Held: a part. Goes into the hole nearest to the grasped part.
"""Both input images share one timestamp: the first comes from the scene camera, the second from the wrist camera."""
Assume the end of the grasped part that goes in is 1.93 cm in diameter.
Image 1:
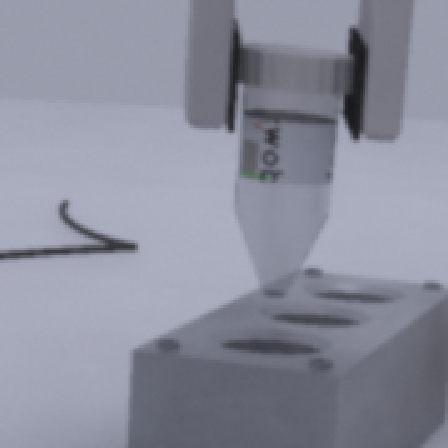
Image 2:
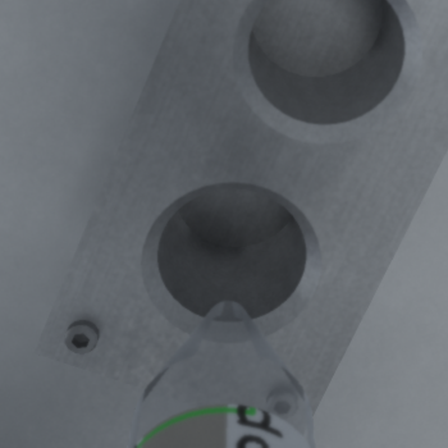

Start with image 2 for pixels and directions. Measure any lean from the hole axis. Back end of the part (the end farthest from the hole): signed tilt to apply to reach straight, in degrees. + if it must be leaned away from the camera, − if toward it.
-2°
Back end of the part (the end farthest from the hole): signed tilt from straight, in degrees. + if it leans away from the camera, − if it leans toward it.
2°
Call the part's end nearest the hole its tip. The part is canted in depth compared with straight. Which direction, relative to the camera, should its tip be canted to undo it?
Away from the camera
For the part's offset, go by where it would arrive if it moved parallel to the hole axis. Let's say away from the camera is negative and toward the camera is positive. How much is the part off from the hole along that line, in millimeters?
-1 mm
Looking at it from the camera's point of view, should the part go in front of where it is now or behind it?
front
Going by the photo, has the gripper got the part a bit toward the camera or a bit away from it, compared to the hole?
A bit away from the camera, 1 mm.
